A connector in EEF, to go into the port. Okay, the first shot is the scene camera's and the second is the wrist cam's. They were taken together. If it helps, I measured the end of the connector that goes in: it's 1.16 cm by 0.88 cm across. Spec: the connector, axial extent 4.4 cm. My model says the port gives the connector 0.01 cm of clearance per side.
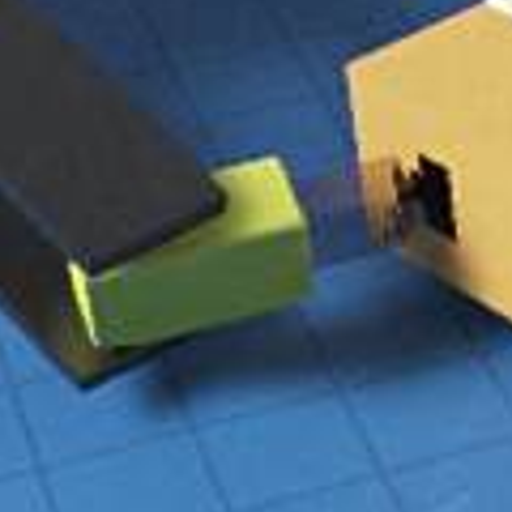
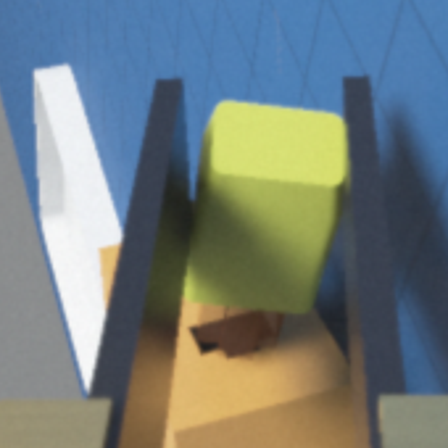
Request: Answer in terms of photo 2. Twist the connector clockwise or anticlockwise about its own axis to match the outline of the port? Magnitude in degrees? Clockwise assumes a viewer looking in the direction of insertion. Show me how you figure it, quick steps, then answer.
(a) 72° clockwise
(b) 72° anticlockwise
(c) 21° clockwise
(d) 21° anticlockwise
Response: Across its tip, its midline runs from (197, 322) to (276, 329)
Matched to the port, that would run from (198, 334) to (273, 317)
So it's rolled about 21° clockwise
=> d
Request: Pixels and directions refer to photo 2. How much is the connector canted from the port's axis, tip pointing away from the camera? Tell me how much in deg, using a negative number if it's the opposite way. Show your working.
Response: If it were straight, the connector would be seen about 50° from end-on
It's seen about 30° from end-on
Its tail end leans 50 - 30 = 20° nearer to the camera, so its tip points further from the camera
=> 20
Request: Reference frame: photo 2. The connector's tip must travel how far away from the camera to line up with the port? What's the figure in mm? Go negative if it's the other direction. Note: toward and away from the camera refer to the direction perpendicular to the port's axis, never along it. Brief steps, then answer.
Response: Photo 2: tip at (236, 326), port at (232, 331)
Photo 1: tip at (404, 199), port at (437, 197)
Let g be the gap along the axis, d the offset away from photo 2's camera, and s the offset to the right in photo 2
s ≈ 0.7 mm
In photo 2 it looks 0.8 mm out along the axis: 0.76 g + 0.65 d = 0.8
In photo 1 it looks 4.0 mm out along the axis: 0.86 g - 0.3 d + 0.41 s = 4.0
Solving: g = 3.4 mm, d = -2.7 mm
=> 2.7
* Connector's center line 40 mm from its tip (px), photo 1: (107, 277)
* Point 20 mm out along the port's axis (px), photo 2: (227, 222)
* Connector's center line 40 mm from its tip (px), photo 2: (274, 160)
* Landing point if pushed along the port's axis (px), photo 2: (237, 343)
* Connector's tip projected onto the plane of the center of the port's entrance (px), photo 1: (424, 189)
